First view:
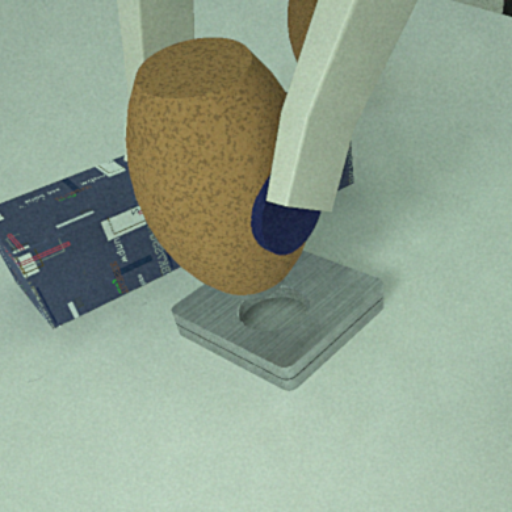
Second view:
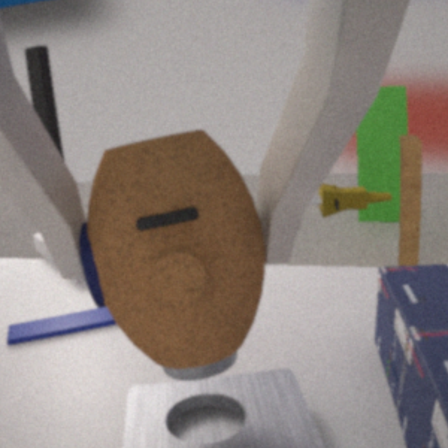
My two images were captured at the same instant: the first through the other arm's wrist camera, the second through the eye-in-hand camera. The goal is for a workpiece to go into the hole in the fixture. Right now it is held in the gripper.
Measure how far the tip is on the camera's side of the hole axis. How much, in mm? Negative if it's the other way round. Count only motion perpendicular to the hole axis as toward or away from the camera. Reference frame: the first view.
4.2

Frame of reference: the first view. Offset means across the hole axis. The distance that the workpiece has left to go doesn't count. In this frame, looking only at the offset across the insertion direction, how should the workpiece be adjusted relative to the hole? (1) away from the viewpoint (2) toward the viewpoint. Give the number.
1

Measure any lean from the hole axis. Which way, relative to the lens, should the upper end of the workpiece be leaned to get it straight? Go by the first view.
Away from the lens

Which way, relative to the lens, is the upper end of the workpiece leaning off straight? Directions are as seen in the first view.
Toward the lens

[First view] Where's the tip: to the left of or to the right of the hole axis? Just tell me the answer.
left

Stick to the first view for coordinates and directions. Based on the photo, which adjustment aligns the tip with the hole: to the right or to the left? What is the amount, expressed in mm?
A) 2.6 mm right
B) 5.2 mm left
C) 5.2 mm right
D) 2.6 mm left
C

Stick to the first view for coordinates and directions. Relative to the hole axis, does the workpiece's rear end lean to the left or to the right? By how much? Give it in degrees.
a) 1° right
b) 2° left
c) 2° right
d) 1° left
b

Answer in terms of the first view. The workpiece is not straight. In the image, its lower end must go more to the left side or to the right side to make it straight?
left
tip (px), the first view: [253, 275]
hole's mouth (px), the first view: [273, 307]
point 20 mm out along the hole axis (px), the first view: [264, 266]
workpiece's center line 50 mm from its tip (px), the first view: [220, 160]
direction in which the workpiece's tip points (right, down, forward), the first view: [0.11, 0.57, 0.81]
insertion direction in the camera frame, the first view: [0.09, 0.69, 0.71]
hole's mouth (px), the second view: [205, 417]
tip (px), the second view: [200, 363]
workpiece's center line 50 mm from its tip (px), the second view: [172, 226]
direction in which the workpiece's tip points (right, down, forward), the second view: [0.21, 0.96, 0.20]
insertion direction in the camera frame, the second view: [0.12, 0.94, 0.33]
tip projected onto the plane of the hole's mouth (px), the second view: [204, 406]
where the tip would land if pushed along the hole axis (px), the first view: [261, 315]

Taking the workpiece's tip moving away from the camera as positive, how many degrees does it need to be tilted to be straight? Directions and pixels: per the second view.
7°

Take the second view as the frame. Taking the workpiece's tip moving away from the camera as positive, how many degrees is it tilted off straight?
-7°
